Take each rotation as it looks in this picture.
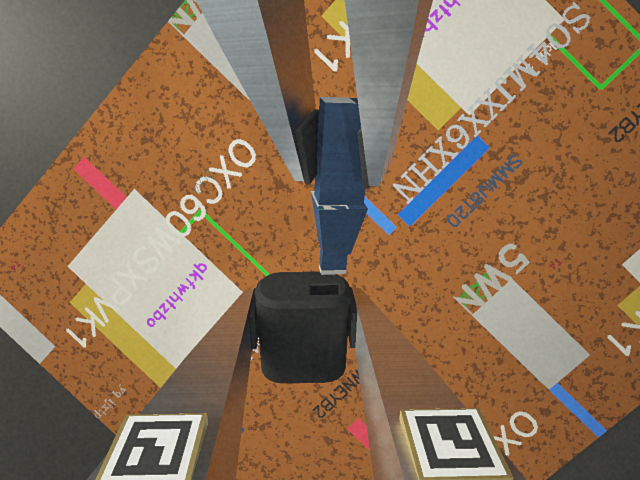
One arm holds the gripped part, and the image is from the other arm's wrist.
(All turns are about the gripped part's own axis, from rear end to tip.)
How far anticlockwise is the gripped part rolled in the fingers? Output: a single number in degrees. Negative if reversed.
32
